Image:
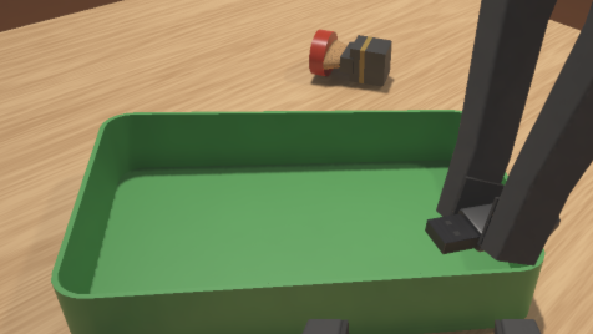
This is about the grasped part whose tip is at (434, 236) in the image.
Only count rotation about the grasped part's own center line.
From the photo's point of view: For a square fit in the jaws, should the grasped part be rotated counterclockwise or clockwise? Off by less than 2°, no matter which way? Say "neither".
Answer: Counterclockwise
